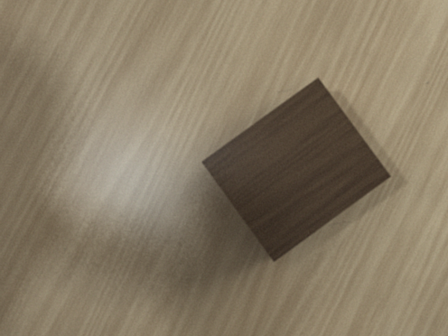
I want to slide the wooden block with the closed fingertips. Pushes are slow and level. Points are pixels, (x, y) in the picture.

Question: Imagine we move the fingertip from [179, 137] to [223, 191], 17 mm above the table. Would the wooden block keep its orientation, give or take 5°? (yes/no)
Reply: no
